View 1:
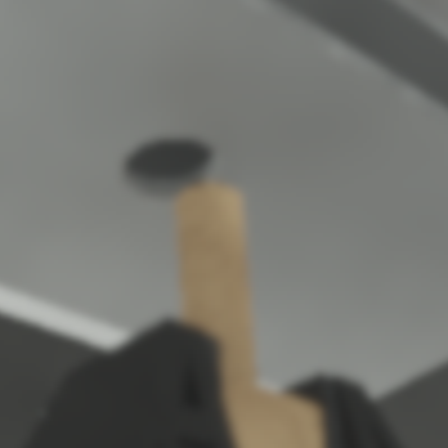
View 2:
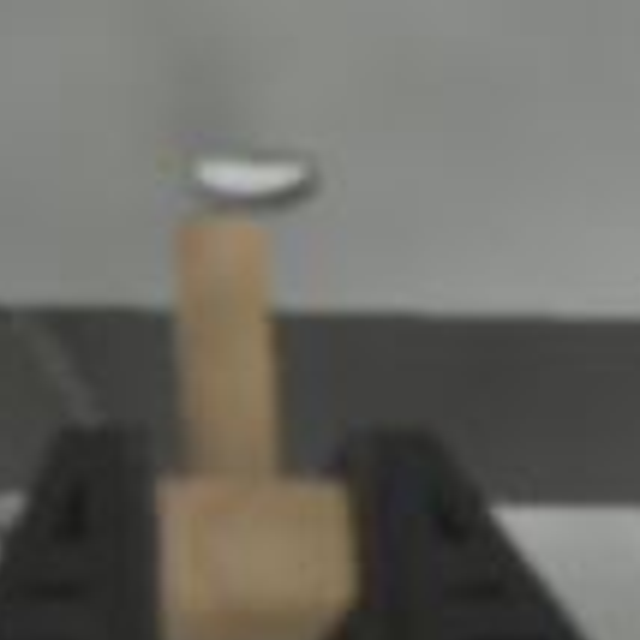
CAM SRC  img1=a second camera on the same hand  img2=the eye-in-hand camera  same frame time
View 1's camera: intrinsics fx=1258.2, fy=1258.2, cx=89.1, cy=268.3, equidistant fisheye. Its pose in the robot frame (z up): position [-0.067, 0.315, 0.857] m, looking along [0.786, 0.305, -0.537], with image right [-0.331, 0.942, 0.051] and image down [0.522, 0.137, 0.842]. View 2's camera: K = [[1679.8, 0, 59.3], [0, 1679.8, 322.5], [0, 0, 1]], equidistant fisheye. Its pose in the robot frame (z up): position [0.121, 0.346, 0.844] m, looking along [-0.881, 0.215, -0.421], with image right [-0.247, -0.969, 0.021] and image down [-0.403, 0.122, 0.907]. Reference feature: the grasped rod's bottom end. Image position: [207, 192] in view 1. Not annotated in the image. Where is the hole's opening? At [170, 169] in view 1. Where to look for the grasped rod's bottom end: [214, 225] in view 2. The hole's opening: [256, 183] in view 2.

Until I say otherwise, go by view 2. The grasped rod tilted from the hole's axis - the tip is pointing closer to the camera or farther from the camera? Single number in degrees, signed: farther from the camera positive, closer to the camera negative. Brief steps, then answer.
Tip at [214, 225]
20 mm back along its center line: [233, 488]
If it were straight, that would be at [232, 496]
The difference has a component of 7.1 px closer to the camera
At about 4.98 px/mm, that's 7.1 / 4.98 = 1.4 mm
Its rear end leans asin(1.4 / 20) = 4° that way, so its tip points farther from the camera
So: +4
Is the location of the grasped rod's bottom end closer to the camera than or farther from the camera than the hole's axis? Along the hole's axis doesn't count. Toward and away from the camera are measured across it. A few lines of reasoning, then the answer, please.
View 2: tip at [214, 225], hole at [256, 183]
View 1: tip at [207, 192], hole at [170, 169]
Let g be the gap along the axis, d the offset away from view 2's camera, and s the offset to the right in view 2
s ≈ -3.2 mm
In view 2 it looks 2.7 mm out along the axis: 0.87 g + 0.49 d + 0.01 s = 2.7
In view 1 it looks 2.6 mm out along the axis: 0.8 g - 0.5 d - 0.32 s = 2.6
Solving: g = 2.6 mm, d = 1.0 mm
So: farther
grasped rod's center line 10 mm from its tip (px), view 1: [214, 287]
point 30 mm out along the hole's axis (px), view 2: [288, 600]
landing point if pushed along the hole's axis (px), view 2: [212, 193]
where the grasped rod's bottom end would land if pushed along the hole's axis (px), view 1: [205, 171]
